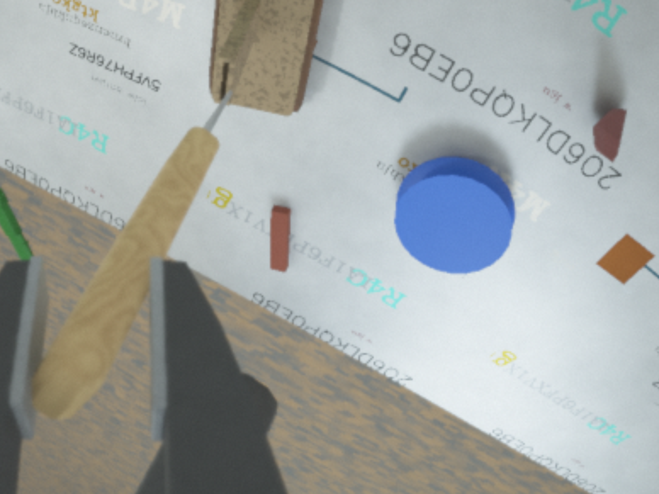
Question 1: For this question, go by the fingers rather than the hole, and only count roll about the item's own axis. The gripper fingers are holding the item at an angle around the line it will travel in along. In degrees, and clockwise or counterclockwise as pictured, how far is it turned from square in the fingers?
29 degrees, clockwise
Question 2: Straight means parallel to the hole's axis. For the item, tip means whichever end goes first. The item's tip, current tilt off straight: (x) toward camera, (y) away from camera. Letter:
y
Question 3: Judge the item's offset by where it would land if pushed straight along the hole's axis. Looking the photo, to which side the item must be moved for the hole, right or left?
Left
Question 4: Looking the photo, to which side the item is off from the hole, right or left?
Right
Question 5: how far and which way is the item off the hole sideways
2.2 mm right
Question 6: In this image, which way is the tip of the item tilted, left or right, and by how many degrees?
Right, 3 degrees
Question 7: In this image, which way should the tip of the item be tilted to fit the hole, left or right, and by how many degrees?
Left, 3 degrees
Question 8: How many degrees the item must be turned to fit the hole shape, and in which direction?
26° counterclockwise
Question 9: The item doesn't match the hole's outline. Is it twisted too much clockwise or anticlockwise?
clockwise
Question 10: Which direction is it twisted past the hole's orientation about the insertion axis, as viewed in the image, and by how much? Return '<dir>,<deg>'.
clockwise,26
